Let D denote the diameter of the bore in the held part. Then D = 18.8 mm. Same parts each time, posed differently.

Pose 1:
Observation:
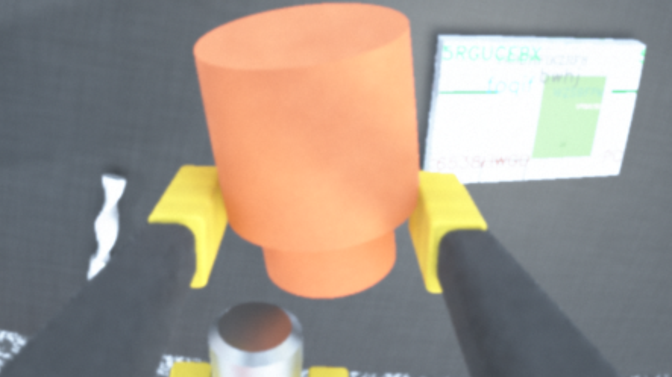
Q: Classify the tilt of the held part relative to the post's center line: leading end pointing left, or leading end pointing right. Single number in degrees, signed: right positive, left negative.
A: 8
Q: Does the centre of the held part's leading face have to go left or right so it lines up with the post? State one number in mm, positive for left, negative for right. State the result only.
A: 15
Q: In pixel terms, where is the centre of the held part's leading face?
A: (331, 259)
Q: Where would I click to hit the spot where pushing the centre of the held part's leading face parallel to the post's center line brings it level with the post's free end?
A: (329, 310)

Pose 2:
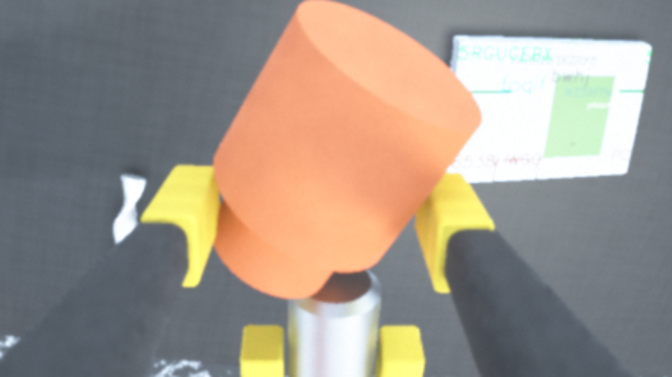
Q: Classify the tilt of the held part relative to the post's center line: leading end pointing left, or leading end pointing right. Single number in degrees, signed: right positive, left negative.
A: -28
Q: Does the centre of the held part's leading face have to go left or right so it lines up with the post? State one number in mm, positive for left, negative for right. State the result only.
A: -13
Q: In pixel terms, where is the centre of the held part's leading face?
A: (268, 249)
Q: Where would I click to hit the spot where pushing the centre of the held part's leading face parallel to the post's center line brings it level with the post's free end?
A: (269, 283)

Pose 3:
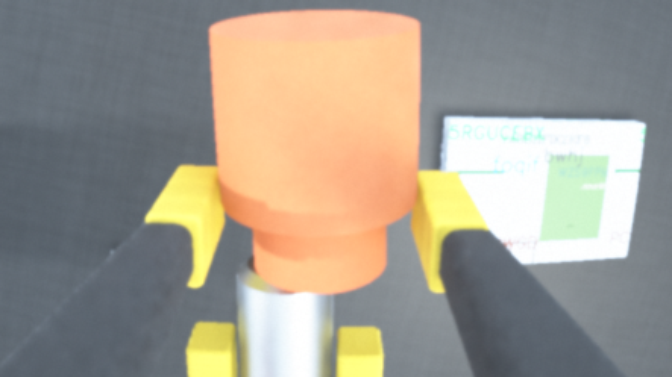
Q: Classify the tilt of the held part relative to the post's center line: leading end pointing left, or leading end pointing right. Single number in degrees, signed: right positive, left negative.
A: 3
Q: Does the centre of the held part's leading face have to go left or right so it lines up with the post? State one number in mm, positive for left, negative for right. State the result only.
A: 6
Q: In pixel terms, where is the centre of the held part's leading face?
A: (320, 262)
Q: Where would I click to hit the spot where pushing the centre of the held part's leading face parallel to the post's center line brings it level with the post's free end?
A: (320, 266)

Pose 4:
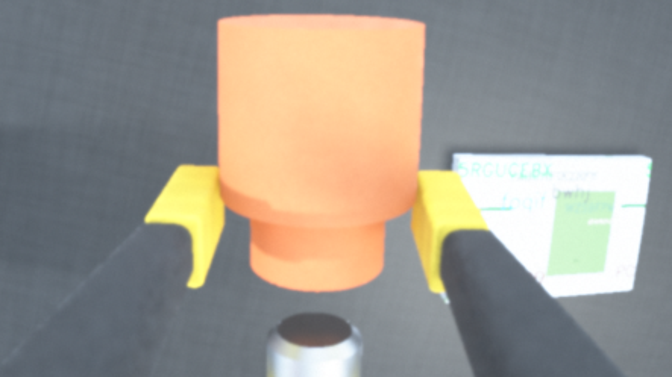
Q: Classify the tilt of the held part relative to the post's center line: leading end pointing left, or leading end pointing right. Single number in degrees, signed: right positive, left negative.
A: 0
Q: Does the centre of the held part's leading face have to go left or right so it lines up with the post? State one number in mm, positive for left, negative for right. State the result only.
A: 0
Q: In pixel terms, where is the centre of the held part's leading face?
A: (316, 263)
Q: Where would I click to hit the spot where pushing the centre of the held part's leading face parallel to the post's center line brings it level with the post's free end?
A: (315, 329)

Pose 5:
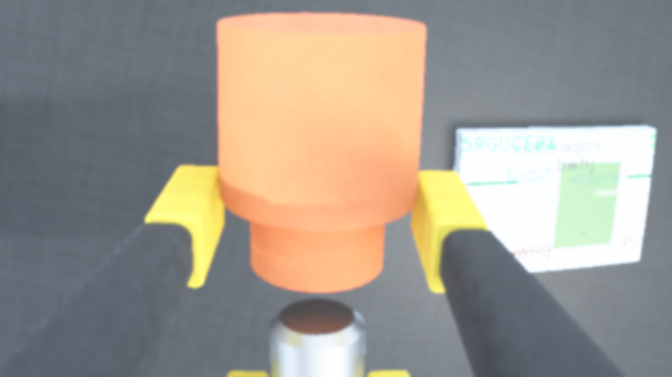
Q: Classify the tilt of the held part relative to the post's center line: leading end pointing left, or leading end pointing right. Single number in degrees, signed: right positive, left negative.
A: -2
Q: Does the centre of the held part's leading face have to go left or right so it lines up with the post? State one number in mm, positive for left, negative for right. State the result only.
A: 0
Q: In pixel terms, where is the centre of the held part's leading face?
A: (316, 262)
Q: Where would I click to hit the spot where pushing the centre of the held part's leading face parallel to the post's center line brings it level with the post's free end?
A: (317, 316)

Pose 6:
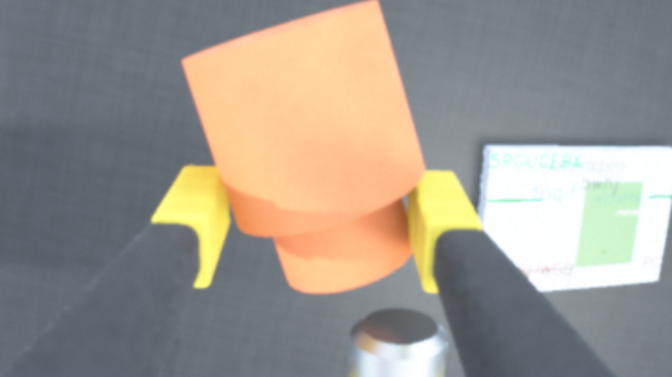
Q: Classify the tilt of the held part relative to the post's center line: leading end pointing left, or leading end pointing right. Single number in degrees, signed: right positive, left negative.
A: 18
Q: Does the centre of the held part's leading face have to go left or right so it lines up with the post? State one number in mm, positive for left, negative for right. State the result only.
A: -10
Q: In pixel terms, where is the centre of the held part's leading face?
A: (351, 261)
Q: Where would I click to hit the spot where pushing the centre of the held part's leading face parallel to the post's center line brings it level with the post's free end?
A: (348, 317)
